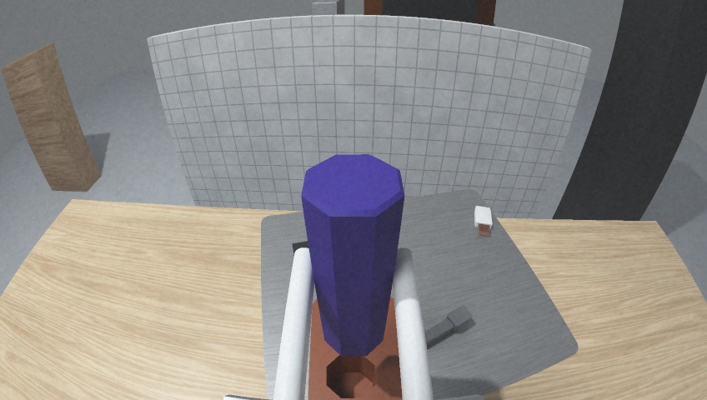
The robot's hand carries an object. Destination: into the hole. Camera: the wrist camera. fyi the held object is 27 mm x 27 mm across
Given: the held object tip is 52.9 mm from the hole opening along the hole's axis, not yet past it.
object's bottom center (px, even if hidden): (353, 331)
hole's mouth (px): (351, 375)
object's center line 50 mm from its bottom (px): (353, 268)
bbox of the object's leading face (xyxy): [327, 309, 380, 355]
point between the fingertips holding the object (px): (353, 257)
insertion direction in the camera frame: [0.00, 0.77, 0.64]
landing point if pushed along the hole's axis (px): (353, 369)
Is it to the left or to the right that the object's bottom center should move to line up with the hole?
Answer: left
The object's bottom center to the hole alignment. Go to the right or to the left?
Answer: left
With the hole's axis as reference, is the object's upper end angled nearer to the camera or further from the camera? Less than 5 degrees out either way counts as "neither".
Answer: neither
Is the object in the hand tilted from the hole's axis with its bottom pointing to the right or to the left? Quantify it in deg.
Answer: right, 0.1 degrees
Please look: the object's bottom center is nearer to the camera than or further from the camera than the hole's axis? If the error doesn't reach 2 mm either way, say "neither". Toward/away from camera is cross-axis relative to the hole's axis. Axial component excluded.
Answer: further
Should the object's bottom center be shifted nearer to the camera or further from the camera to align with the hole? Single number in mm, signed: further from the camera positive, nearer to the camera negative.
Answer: -3.7
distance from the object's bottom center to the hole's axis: 4.1 mm
